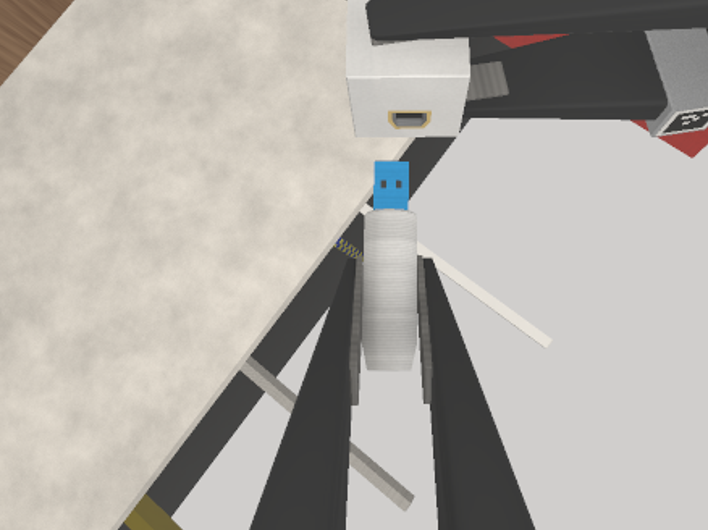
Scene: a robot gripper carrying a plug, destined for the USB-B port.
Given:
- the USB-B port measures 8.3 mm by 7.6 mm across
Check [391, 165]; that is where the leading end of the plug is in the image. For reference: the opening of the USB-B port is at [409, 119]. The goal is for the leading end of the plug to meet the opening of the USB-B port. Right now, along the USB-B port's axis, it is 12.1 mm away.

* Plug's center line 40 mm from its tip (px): [389, 337]
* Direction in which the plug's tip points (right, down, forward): [0.01, -0.96, 0.27]
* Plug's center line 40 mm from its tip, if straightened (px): [391, 336]
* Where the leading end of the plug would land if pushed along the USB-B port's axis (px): [391, 119]

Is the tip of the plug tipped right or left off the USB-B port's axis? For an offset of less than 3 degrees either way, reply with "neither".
neither

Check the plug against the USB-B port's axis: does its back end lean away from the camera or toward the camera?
Away

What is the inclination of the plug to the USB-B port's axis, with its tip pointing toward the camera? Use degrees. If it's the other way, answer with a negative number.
4

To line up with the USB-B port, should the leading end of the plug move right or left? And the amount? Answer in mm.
Right, 4.4 mm
